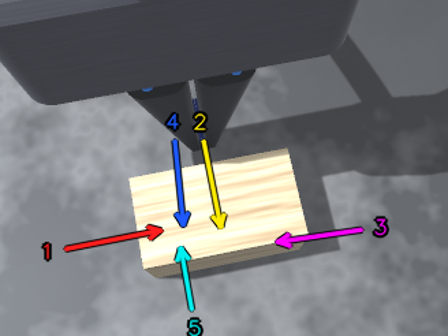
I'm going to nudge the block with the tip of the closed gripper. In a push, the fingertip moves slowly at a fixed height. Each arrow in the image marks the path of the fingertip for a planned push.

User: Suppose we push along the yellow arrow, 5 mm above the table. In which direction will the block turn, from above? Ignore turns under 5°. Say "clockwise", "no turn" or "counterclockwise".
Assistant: no turn

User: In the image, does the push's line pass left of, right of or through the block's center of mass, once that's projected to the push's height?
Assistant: Through it

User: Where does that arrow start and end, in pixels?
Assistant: From (203, 141) to (220, 226)
